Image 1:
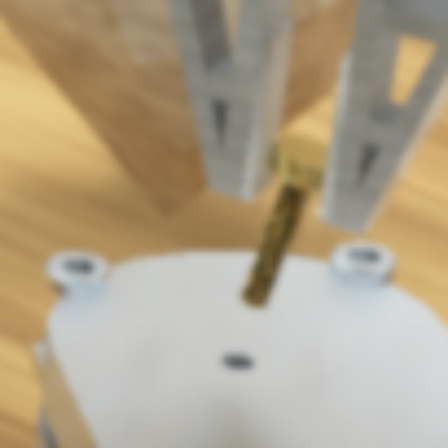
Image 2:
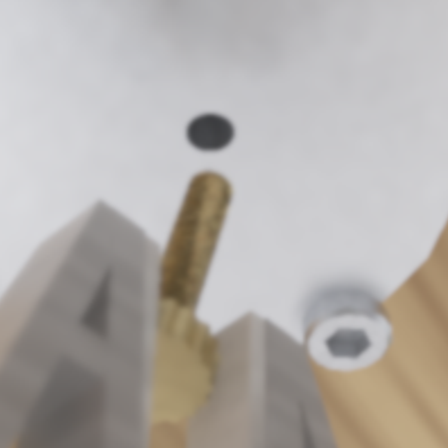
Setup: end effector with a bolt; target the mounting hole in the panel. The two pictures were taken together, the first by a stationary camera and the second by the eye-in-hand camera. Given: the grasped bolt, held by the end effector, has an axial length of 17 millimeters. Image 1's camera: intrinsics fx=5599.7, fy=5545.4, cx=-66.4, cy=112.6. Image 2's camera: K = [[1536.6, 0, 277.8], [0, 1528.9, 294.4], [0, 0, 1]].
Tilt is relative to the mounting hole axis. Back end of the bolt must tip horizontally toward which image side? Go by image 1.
Left
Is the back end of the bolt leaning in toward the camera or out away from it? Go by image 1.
away
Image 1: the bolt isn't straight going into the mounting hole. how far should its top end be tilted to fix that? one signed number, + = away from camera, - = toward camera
-3°
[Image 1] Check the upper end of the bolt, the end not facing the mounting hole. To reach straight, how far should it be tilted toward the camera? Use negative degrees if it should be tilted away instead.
3°
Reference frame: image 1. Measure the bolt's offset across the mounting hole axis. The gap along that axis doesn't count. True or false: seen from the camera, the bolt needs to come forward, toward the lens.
False
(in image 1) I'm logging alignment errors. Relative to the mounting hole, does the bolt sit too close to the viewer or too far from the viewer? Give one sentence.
It sits too close to the viewer.
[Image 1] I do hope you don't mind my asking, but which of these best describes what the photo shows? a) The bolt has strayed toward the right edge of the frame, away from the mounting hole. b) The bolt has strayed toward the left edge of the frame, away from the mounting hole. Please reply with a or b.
a
